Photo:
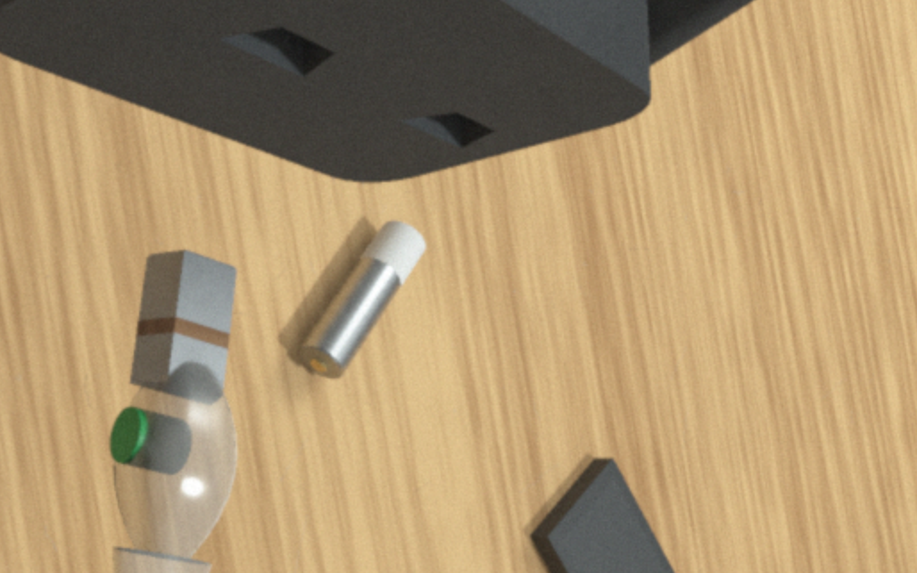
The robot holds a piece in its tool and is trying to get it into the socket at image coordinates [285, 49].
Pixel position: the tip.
(199, 262)

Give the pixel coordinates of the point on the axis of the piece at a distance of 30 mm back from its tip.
(166, 529)

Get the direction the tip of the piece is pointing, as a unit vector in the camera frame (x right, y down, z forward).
[0.12, -0.96, 0.25]

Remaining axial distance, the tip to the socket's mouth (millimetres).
17 mm

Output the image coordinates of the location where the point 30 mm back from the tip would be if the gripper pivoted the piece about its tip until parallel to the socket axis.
(194, 533)

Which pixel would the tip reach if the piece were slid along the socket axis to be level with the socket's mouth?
(201, 117)

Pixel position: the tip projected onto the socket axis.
(285, 217)

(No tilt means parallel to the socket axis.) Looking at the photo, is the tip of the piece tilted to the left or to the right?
To the right.

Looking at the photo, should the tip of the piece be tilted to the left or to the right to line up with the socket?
To the left.

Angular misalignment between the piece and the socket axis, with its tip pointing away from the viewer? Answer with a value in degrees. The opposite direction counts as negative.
6.0

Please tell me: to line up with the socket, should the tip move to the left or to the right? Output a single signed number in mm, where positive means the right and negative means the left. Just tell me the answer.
9

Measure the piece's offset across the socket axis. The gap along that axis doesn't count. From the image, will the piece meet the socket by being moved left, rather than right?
No

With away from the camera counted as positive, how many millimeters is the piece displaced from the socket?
18 mm

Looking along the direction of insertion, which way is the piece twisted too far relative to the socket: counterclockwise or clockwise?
counterclockwise

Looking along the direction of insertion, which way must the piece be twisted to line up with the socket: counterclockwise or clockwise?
clockwise

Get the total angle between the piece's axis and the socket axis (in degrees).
8.2°
